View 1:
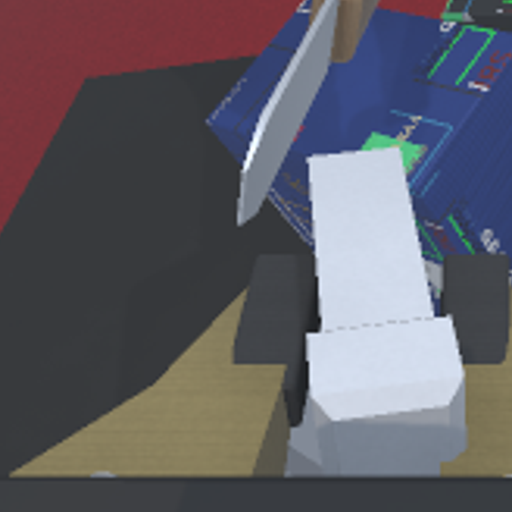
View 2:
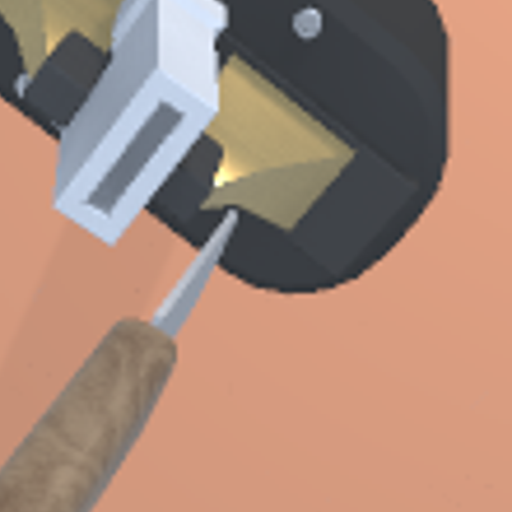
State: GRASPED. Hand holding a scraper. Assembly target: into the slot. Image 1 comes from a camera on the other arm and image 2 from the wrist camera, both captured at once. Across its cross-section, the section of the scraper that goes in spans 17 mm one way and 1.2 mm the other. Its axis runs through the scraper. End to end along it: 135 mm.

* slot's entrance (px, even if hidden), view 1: (362, 236)
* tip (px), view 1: (241, 198)
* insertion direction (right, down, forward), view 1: [0.16, 0.62, -0.77]
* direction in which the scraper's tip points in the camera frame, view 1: [-0.13, 0.62, -0.77]
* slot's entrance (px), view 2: (133, 161)
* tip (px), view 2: (221, 247)
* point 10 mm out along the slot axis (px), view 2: (133, 189)
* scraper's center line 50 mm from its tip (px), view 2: (138, 364)
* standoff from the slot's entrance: 11.1 mm
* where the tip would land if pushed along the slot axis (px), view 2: (219, 214)
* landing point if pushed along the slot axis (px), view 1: (241, 246)

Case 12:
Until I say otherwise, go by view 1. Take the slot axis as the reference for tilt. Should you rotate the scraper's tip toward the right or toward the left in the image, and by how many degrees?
Toward the right, 17°

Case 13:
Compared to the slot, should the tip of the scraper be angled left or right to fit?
Right.

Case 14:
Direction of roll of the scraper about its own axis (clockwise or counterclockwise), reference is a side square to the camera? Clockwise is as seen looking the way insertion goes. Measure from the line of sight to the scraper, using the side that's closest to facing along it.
clockwise

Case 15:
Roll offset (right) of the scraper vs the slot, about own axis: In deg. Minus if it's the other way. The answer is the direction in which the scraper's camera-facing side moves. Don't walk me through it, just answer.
14

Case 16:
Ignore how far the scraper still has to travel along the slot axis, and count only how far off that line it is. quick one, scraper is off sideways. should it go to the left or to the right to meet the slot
to the right

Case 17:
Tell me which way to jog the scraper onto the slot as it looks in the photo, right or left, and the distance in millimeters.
Right, 16.1 millimeters
